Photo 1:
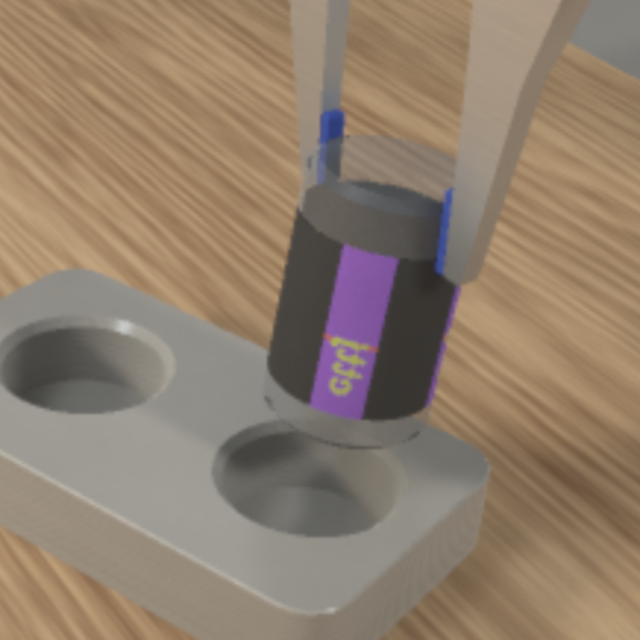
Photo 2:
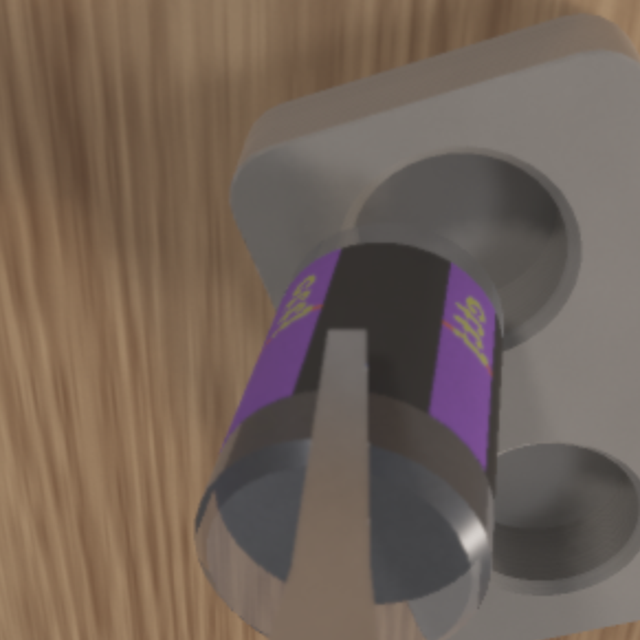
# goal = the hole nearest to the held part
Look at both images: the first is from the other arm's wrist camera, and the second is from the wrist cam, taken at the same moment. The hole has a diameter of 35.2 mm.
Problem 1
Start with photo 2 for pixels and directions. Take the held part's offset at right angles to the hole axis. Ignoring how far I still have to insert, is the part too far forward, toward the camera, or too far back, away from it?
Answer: It's too far back.
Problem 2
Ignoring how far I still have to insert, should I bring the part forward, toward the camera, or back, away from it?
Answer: I should bring it forward.
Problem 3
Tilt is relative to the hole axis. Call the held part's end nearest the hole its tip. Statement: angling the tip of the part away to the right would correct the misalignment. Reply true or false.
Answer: false
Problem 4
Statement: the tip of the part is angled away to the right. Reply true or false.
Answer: true
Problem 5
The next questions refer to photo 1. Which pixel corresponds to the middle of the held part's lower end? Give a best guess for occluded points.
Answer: [343, 408]
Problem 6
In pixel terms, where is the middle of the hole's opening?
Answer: [310, 475]
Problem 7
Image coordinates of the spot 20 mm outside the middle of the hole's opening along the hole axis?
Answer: [319, 391]
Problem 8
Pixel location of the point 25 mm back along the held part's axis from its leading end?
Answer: [367, 299]
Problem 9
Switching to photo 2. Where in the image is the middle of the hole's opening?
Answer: [459, 259]
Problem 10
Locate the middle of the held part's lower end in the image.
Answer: [394, 314]
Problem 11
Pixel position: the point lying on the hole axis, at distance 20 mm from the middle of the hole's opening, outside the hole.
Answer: [464, 328]
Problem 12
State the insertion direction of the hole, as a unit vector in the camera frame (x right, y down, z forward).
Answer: [0.02, -0.52, 0.86]
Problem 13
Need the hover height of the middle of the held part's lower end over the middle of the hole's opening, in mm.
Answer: 10.1 mm
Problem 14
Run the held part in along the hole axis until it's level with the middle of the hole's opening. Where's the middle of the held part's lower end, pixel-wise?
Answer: [395, 280]
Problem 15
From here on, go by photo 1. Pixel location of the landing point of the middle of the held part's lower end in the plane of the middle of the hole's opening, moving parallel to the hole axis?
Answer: [338, 449]
